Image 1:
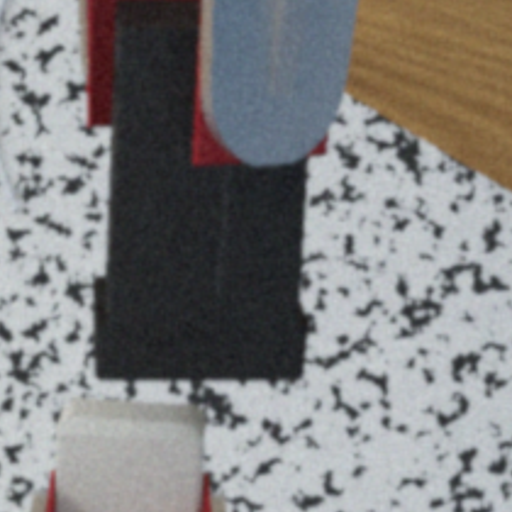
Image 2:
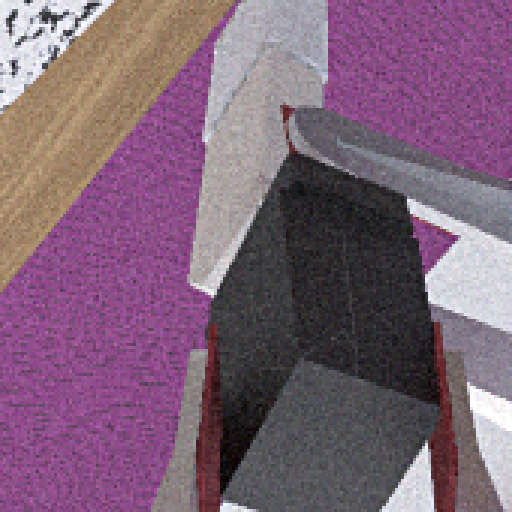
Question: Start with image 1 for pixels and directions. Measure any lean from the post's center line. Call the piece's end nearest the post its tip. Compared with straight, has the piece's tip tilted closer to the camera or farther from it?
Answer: Farther from the camera.

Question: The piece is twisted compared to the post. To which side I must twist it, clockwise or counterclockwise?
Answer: Clockwise

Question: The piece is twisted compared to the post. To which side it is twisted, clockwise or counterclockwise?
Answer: Counterclockwise

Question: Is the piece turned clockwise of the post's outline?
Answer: No.

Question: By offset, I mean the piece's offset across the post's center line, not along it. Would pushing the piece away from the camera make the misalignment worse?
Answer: No

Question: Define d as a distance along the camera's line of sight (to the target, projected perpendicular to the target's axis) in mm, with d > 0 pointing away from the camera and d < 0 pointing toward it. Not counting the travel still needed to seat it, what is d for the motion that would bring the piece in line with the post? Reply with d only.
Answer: 4

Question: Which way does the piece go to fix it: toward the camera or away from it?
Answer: Away from the camera, 4 mm.

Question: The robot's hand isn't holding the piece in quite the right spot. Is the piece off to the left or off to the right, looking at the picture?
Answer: It's off to the right.

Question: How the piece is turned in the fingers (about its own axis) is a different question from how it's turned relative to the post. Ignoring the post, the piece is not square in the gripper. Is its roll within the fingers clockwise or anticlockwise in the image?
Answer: Clockwise

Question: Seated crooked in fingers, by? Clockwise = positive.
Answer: +26°

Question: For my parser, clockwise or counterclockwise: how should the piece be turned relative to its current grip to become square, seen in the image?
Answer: counterclockwise
